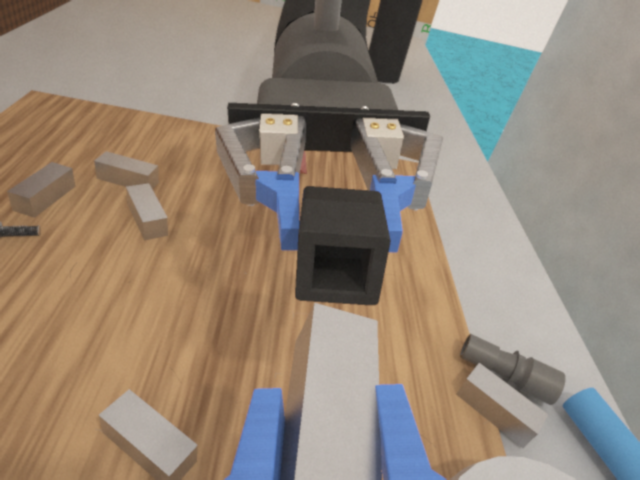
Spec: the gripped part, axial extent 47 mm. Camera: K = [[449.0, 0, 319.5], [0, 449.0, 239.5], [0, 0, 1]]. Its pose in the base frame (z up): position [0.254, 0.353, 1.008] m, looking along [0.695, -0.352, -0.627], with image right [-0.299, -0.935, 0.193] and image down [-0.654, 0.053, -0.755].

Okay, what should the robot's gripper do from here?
Tilt the gripped part's rear end 3° right and 6° to the near side, pivoting on its tip. Turn it 15° counterclockwise, as seen from its rear end. Shift the gripped part 2.1 mm right and 1.7 mm to the far side. Then push it straight in.
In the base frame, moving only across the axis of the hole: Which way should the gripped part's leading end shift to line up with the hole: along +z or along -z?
-z
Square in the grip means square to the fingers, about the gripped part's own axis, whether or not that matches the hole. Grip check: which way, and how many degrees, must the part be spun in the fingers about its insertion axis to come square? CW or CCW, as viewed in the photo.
CCW 21°
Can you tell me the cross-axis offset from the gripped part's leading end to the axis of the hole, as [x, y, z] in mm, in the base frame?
[-0.9, -2.3, -1.2]
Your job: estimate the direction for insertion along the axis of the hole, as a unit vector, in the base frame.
[0.94, -0.34, -0.10]
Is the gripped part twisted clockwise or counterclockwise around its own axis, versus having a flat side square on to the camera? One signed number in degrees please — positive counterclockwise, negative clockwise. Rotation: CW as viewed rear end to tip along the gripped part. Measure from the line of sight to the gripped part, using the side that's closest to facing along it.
-18
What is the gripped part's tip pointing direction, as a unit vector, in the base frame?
[0.93, -0.37, 0.01]
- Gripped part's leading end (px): (334, 331)
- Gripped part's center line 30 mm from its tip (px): (328, 436)
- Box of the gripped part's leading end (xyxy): [295, 302, 377, 357]
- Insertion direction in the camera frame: [0.02, -0.56, 0.83]
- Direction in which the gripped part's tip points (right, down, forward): [0.07, -0.64, 0.77]
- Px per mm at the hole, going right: 3.0
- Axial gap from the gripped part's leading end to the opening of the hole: 29.7 mm
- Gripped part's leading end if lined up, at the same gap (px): (342, 335)
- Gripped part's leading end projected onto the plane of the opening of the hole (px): (334, 266)
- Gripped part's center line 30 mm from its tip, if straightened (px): (335, 428)
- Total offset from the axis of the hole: 2.7 mm
